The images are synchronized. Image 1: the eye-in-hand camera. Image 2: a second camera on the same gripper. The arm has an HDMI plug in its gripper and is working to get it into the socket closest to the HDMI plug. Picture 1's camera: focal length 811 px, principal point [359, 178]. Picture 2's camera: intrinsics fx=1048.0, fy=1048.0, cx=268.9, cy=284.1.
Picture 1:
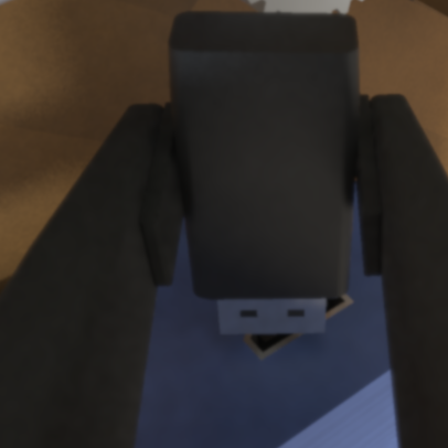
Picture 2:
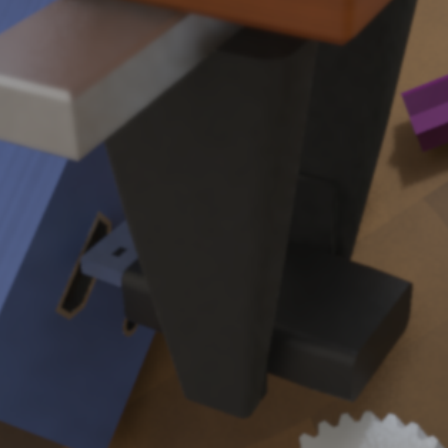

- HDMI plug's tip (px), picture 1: [273, 321]
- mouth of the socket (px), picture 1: [294, 315]
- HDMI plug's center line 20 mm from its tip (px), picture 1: [270, 212]
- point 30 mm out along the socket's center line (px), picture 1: [285, 150]
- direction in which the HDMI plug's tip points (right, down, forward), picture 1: [-0.05, 0.78, 0.63]
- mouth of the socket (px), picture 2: [87, 268]
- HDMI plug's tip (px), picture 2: [109, 245]
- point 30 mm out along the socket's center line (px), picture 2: [264, 322]
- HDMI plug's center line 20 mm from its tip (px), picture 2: [224, 285]
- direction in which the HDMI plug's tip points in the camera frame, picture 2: [-0.87, -0.30, 0.39]
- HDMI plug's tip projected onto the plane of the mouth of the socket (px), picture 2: [95, 241]
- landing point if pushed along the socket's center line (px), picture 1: [274, 333]
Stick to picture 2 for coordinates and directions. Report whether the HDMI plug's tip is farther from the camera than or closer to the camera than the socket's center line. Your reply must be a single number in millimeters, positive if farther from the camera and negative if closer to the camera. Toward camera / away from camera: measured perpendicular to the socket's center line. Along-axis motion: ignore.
0.1
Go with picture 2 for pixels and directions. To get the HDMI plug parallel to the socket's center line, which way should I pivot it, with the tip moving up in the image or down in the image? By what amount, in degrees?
2° down
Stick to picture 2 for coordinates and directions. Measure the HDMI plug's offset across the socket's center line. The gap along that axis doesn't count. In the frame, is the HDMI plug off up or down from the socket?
up
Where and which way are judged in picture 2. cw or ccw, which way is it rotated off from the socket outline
cw
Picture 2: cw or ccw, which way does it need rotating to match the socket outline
ccw
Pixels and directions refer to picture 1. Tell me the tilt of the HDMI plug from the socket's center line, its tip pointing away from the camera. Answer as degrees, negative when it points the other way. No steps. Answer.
-1
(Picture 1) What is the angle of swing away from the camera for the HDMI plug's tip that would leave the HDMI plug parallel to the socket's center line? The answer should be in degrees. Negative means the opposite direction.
1
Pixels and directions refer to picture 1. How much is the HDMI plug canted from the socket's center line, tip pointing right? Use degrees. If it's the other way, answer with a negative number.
-2
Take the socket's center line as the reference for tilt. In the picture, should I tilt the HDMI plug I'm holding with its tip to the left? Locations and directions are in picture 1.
No
